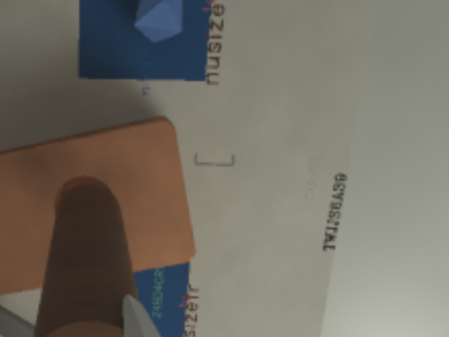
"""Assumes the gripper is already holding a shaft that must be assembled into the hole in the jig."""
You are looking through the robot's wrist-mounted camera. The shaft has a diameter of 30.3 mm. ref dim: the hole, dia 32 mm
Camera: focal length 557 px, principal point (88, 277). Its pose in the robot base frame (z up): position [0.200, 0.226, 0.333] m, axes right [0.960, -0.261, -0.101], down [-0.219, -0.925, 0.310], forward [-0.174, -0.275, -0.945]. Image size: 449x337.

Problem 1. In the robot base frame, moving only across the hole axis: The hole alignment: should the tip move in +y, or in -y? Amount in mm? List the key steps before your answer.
Move right ≈ -5.2 mm, along [0.96, -0.26, 0.00]
Move down in the image ≈ 1.7 mm, along [-0.26, -0.96, 0.00]
y: -5.2 × -0.26 + 1.7 × -0.96 = -0.3 mm
Answer: 0.3 mm -y

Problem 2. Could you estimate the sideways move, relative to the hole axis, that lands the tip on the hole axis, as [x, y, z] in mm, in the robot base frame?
[-5.5, -0.3, 0.0]

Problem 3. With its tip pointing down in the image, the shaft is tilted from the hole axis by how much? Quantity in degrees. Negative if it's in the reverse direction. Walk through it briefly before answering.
Tip at (89, 215)
50 mm back along its center line: (89, 253)
If it were straight, that would be at (75, 243)
The difference has a component of 10.3 px down in the image
At about 2.54 px/mm, that's 10.3 / 2.54 = 4.1 mm
Its tail end leans asin(4.1 / 50) = 5° that way, so its tip points up in the image
Answer: -5

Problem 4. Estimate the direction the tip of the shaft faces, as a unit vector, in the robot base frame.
[-0.08, 0.10, -0.99]

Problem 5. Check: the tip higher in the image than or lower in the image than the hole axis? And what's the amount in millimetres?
1.7 mm higher

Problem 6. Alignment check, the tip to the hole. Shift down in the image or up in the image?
down

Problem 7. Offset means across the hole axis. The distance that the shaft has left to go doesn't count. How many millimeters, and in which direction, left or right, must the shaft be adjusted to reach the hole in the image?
5.2 mm, left

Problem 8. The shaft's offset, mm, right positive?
5.2 mm

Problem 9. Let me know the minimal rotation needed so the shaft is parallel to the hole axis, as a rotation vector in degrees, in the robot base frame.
[-6, -4, 0]

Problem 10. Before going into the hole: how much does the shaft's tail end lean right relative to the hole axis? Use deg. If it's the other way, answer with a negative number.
6
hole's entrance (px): (84, 207)
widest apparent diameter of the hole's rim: 62 px
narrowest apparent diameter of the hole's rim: 60 px
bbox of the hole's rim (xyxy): [54, 176, 115, 237]
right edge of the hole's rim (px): (115, 207)
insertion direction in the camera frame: [0.10, -0.31, 0.95]
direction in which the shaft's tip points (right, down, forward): [0.00, -0.39, 0.92]

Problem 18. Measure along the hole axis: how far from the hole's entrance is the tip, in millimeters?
Hard to tell from nearly end-on: roughly 8 to 38 mm. A side view would settle it.
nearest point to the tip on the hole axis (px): (77, 219)
